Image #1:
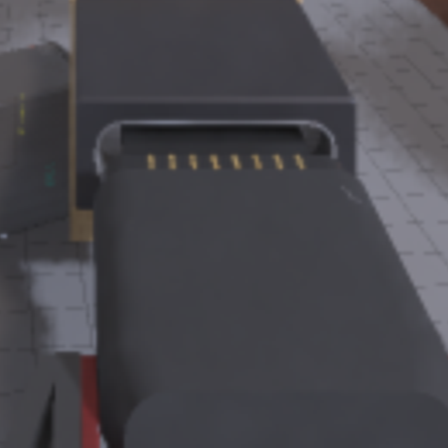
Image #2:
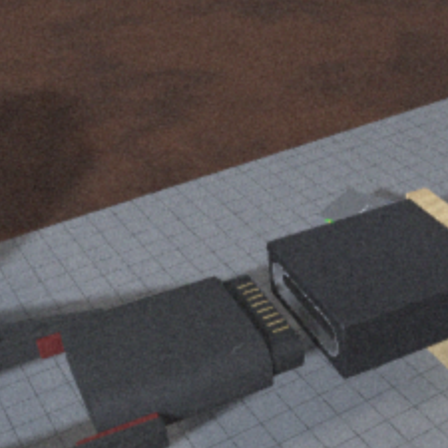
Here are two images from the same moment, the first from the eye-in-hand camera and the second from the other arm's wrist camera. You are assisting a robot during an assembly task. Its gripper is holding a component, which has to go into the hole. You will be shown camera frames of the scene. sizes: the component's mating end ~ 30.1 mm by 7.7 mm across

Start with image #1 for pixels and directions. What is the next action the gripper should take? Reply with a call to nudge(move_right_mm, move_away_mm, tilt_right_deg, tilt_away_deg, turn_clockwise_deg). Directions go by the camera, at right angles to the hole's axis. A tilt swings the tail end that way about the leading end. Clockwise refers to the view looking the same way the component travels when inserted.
nudge(0.0, 0.0, 0, 0, 0)
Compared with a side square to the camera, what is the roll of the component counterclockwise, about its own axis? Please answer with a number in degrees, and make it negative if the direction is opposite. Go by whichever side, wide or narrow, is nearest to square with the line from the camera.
-14.3
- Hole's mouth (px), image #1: (215, 155)
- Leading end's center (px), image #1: (223, 184)
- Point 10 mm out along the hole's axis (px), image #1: (226, 197)
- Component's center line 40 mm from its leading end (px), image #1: (286, 432)
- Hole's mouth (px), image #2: (303, 307)
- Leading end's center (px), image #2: (273, 317)
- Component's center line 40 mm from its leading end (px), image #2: (91, 380)
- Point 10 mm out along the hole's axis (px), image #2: (261, 321)
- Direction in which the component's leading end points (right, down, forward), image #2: [0.89, -0.28, 0.37]
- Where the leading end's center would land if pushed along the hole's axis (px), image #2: (303, 307)
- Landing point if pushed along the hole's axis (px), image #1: (215, 155)
